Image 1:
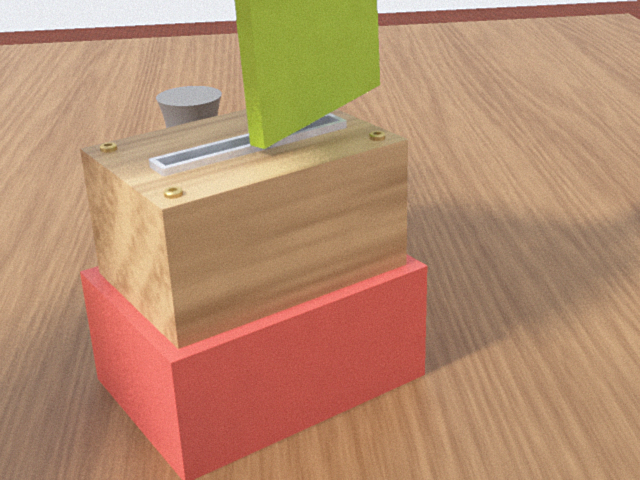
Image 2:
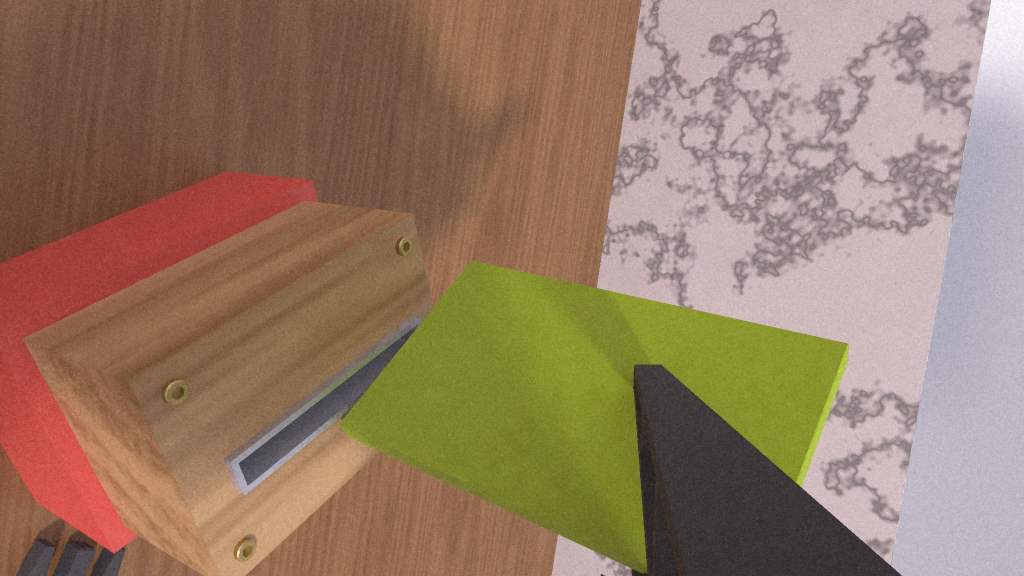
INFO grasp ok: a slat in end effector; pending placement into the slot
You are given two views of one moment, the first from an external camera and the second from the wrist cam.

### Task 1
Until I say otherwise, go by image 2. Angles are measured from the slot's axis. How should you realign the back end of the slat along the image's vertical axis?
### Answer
Tilt it up
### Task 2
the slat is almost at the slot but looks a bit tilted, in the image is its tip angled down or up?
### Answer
its tip is angled up.
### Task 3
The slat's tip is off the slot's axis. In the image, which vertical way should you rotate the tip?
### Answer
Down
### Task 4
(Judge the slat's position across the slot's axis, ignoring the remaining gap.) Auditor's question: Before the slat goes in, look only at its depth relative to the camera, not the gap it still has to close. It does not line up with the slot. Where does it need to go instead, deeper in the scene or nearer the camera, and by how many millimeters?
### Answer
Nearer the camera, 15 mm
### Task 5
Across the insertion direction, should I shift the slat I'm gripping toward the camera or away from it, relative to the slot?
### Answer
I should shift it toward the camera.
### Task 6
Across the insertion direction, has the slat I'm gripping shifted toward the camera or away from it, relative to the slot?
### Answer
It has shifted away from the camera.
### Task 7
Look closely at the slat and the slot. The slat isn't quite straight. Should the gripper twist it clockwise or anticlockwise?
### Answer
clockwise
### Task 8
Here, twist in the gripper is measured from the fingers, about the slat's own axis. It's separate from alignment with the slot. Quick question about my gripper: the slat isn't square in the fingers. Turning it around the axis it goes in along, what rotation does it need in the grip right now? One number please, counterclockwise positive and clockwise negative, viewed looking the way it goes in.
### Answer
-31°
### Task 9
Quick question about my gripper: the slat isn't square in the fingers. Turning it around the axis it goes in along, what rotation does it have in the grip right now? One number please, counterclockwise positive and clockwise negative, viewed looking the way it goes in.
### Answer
31°
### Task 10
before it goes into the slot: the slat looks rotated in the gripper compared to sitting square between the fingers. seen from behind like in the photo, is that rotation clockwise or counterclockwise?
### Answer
counterclockwise
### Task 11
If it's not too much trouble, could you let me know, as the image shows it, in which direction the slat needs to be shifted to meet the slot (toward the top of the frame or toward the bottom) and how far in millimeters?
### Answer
Toward the bottom of the frame, 15 mm
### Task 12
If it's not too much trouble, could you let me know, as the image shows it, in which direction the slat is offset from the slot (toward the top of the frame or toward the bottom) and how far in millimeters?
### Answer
Toward the top of the frame, 15 mm
